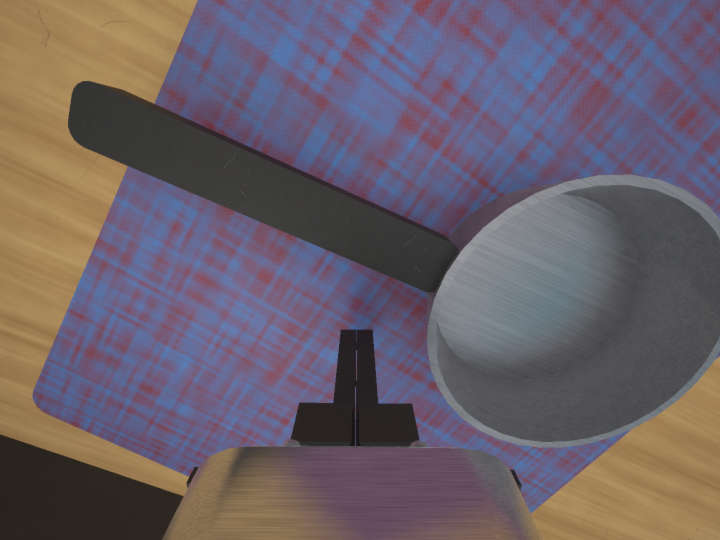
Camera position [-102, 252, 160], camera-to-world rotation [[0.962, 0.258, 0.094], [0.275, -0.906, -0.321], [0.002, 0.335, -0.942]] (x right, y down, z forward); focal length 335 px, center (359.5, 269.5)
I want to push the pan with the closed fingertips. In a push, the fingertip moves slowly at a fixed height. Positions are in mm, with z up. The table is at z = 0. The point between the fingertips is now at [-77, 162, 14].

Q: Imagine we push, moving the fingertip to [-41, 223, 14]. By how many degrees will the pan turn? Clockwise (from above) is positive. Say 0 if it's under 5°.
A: 22
